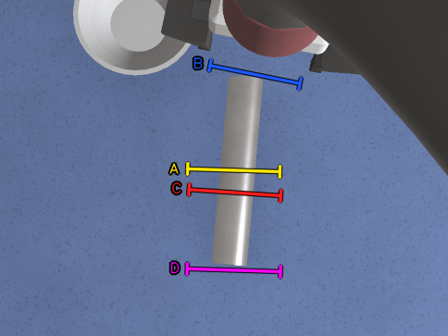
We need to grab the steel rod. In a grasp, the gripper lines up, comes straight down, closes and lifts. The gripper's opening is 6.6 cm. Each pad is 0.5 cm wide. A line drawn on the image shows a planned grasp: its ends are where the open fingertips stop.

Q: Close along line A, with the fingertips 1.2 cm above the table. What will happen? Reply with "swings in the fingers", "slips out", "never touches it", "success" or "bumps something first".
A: success
